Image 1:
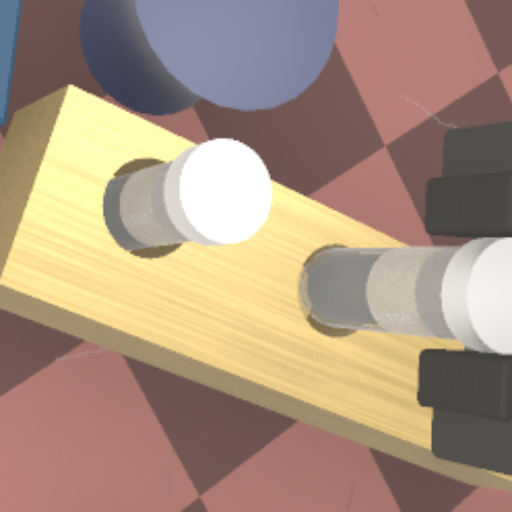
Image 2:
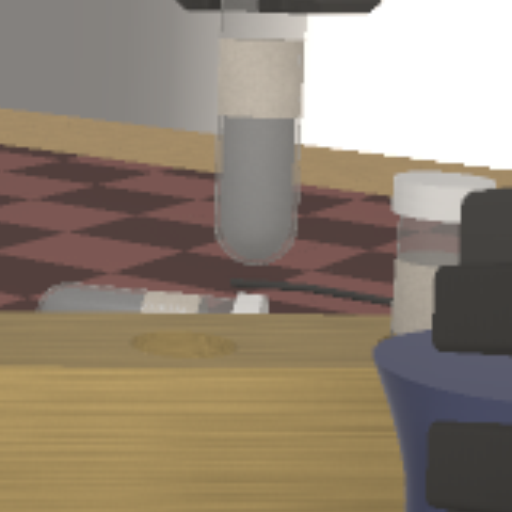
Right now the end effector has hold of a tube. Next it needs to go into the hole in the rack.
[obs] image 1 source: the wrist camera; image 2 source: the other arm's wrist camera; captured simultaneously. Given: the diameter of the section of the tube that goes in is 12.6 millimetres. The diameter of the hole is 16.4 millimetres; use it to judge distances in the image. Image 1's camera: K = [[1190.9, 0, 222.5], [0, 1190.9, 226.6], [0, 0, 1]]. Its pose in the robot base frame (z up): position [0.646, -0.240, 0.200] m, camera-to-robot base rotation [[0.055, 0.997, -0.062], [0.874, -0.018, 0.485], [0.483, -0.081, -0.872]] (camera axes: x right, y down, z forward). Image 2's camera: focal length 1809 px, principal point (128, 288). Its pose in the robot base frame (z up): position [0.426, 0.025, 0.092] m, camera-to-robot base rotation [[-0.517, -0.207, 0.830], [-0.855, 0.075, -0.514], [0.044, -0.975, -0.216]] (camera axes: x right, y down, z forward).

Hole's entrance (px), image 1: (336, 290)
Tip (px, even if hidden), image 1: (318, 286)
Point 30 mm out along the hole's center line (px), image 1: (447, 283)
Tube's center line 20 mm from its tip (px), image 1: (391, 290)
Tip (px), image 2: (254, 264)
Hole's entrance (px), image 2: (183, 344)
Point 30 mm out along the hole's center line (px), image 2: (194, 145)
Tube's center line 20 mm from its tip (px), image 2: (258, 131)
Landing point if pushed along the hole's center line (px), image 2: (249, 338)
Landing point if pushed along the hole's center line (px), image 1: (280, 289)
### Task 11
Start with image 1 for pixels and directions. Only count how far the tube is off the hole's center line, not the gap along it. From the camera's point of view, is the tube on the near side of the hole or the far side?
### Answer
The near side.
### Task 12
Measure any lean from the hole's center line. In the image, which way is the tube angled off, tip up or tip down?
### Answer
Tip up
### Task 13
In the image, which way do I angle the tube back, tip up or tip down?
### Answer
Tip down
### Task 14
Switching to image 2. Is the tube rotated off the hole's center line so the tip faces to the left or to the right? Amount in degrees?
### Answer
Right, 1°
